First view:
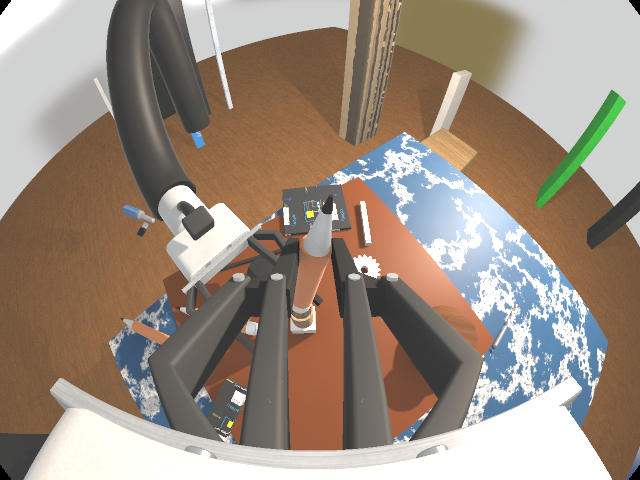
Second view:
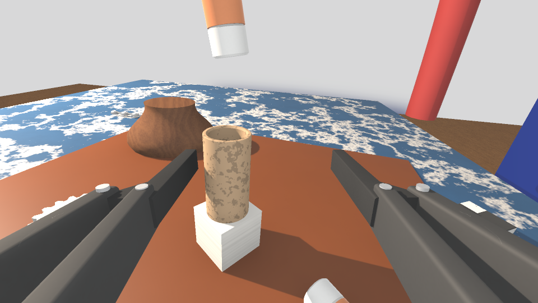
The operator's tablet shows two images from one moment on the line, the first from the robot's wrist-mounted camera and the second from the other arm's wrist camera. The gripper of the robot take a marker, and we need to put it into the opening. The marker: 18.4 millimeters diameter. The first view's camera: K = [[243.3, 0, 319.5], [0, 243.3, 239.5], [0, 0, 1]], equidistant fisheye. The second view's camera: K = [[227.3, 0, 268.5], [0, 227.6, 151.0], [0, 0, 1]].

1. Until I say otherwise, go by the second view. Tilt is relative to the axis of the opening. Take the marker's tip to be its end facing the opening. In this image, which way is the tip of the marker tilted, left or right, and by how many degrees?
Right, 10.5 degrees
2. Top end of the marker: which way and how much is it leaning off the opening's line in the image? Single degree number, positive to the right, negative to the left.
-10.5°
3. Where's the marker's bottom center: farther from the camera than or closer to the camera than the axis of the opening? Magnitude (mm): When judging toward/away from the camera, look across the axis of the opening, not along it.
4 mm farther
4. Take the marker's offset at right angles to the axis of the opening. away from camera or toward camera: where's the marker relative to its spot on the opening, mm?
away from camera, 4 mm
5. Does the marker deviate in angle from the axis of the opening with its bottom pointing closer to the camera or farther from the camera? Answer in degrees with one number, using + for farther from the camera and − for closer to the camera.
-3.6
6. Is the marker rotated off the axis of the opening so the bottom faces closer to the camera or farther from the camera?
closer
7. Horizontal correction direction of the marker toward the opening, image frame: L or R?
L
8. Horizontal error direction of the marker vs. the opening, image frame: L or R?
R
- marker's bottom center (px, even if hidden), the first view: [300, 304]
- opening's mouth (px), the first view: [300, 309]
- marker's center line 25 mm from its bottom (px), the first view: [303, 293]
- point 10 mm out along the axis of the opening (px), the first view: [299, 307]
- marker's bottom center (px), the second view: [231, 56]
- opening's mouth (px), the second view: [227, 132]
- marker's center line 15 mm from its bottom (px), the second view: [225, 23]
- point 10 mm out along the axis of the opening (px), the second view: [227, 115]
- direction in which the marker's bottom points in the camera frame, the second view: [0.12, 0.91, 0.39]
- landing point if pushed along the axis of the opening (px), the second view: [231, 130]
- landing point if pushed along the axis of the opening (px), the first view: [302, 312]
